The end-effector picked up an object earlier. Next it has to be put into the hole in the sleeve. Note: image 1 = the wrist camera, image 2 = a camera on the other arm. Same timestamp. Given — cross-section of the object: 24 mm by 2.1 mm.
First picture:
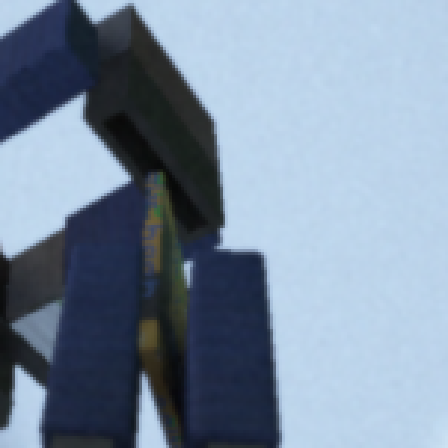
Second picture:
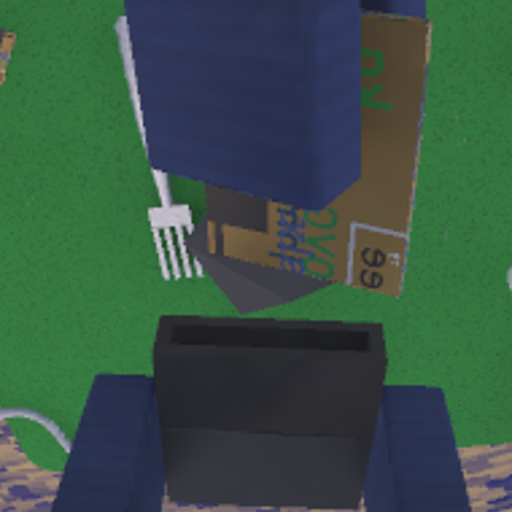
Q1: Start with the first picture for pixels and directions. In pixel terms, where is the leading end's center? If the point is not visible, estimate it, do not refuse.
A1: (170, 237)
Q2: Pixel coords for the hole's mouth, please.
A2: (158, 175)
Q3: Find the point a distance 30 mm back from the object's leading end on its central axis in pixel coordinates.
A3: (166, 401)
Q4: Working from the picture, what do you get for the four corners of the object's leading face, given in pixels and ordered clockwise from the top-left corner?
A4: (147, 173), (162, 171), (190, 294), (176, 295)
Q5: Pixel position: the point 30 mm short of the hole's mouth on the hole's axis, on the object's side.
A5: (159, 320)
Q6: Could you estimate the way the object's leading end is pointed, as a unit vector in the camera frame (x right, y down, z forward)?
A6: [0.05, -0.64, 0.77]
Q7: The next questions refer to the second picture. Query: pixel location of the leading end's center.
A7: (303, 270)
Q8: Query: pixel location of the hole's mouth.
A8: (270, 337)
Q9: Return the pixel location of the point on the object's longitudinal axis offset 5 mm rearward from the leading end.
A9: (304, 234)
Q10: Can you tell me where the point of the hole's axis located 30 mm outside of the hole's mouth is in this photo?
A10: (278, 119)
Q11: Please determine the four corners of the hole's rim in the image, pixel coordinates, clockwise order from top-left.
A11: (172, 324), (369, 331), (371, 351), (168, 343)
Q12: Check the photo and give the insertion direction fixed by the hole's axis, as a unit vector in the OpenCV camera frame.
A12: [-0.01, 0.75, 0.67]
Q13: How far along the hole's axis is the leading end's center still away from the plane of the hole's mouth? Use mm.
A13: 11 mm
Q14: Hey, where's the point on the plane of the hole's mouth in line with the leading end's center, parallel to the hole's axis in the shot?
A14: (298, 339)
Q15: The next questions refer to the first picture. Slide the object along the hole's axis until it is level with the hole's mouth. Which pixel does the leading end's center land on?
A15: (169, 191)
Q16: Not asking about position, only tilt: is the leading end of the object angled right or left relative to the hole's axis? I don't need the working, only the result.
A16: Right
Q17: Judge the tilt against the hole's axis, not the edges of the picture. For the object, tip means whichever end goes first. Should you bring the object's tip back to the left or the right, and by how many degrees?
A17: The left, 2°
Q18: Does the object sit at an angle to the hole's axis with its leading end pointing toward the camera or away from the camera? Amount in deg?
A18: Away, 1°
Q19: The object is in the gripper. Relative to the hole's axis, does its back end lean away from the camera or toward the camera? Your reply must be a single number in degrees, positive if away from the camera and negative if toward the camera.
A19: -1
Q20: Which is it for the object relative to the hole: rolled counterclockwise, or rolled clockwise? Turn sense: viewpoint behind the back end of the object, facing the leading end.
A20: Clockwise
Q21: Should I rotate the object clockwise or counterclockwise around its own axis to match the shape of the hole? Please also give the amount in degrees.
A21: Counterclockwise, 21°
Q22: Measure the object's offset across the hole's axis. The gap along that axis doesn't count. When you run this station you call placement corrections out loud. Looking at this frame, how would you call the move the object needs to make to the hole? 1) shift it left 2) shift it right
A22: 1
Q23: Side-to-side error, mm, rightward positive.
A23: 2 mm
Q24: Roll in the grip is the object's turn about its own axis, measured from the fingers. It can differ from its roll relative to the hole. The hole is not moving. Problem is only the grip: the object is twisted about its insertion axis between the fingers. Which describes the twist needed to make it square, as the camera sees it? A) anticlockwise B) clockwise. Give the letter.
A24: B
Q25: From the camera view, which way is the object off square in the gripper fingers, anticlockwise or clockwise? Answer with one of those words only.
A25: anticlockwise
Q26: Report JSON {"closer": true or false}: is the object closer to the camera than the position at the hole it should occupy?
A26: {"closer": false}
